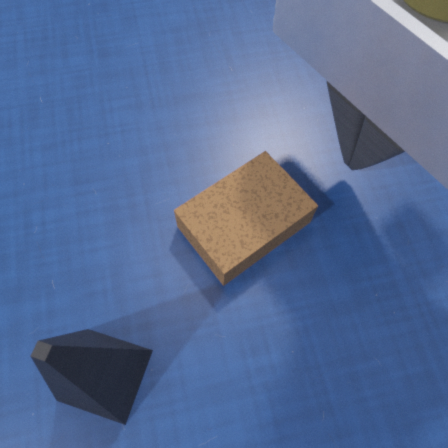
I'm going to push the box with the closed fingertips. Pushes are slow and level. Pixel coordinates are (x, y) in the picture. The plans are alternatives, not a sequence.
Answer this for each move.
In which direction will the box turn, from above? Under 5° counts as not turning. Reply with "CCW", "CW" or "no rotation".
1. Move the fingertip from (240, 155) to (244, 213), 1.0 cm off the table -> CW
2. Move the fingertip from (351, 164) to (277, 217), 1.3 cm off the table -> CW
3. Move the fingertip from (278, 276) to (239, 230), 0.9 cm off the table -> CW
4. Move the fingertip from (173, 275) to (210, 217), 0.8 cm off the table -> CW
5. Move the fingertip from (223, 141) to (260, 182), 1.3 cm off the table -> CW
